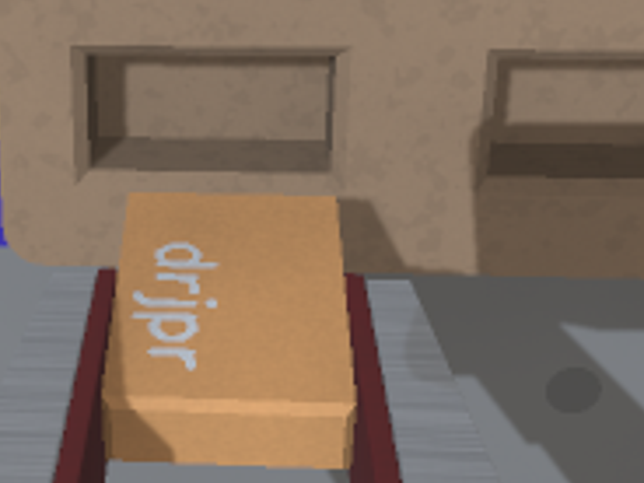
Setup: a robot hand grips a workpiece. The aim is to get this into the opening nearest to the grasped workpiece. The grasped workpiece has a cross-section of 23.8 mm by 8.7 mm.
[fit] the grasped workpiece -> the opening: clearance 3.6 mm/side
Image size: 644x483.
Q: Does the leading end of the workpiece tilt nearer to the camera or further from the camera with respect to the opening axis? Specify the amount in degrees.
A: 10.5 degrees nearer
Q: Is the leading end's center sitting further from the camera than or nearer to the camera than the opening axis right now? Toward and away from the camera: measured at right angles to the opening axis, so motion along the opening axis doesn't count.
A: further
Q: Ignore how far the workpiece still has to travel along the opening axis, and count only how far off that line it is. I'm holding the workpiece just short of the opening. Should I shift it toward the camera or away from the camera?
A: I should shift it toward the camera.
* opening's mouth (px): [209, 119]
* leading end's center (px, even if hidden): [231, 219]
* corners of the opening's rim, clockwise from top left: [84, 58], [336, 61], [331, 179], [87, 175]
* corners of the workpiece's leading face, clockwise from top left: [137, 193], [327, 197], [324, 245], [139, 240]
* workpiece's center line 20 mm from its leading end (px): [229, 334]
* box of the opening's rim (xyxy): [84, 58, 336, 179]
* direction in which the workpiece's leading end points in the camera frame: [0.08, -0.54, 0.84]
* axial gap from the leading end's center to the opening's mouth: 12.9 mm
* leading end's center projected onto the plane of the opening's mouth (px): [232, 174]
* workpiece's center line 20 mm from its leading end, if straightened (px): [230, 305]
